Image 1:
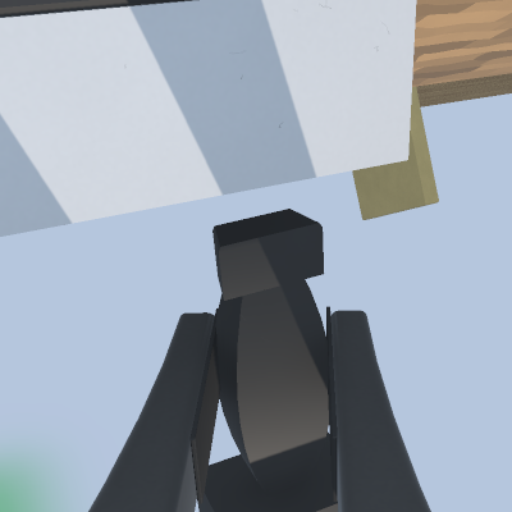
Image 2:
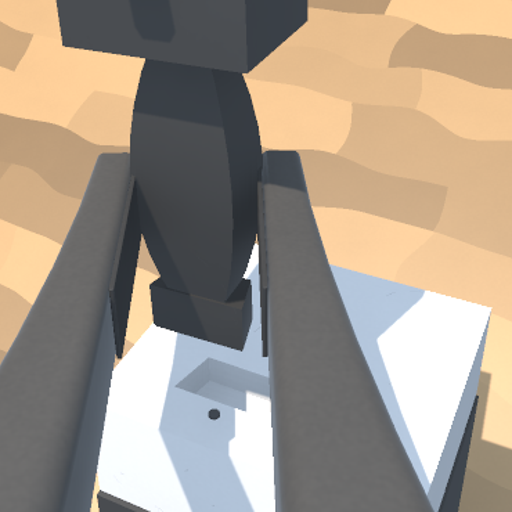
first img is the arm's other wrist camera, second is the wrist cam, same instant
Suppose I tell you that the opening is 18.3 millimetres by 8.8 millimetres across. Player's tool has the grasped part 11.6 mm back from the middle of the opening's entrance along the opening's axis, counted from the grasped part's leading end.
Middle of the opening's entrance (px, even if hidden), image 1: [228, 155]
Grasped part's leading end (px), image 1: [261, 225]
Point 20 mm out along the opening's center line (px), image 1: [237, 283]
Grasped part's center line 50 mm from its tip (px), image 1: [280, 474]
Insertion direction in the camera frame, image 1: [-0.02, -0.86, -0.51]
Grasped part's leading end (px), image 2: [208, 325]
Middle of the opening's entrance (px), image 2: [233, 386]
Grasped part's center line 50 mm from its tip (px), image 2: [188, 42]
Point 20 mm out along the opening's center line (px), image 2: [231, 294]
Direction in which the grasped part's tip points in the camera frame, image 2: [0.04, 0.88, 0.48]
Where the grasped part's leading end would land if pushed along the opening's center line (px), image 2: [210, 376]
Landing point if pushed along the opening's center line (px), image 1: [257, 150]

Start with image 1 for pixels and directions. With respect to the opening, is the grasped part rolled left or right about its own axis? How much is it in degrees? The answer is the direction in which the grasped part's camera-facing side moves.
Left, 1 degree

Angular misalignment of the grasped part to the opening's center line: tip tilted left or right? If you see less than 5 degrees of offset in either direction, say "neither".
neither

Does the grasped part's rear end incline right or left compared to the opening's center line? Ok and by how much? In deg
Right, 1 degree

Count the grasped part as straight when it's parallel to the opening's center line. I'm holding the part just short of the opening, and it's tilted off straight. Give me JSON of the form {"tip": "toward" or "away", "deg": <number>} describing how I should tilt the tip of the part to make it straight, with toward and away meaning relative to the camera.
{"tip": "away", "deg": 2}

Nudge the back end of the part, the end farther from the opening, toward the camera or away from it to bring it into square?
Toward the camera

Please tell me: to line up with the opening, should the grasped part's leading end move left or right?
Left

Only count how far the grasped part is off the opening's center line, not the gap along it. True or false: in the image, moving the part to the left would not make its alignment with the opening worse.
True

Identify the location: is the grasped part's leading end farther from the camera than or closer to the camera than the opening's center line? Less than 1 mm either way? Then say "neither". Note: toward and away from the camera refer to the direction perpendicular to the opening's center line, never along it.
Farther
